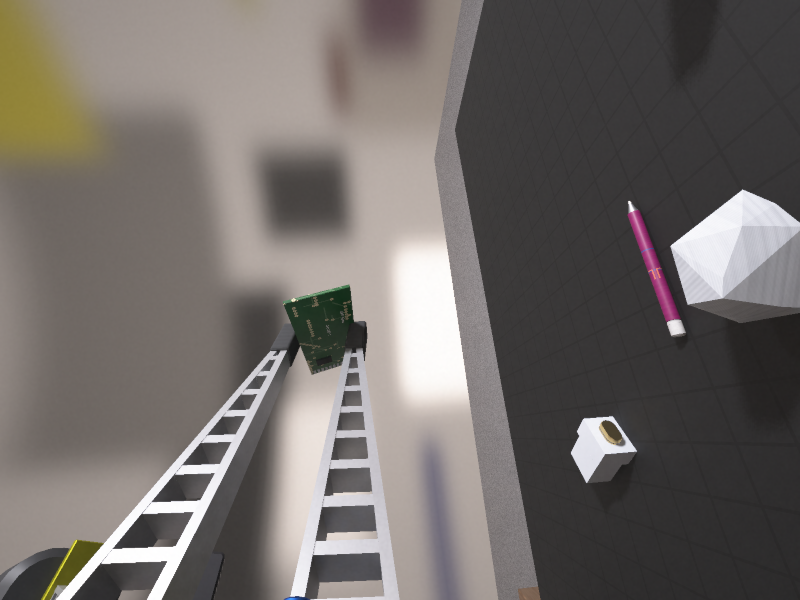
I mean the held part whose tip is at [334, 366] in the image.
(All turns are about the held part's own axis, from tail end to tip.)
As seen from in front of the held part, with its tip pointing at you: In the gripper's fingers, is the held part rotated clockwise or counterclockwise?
Clockwise
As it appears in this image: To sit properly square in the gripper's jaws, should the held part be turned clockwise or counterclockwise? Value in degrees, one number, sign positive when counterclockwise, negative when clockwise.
-19
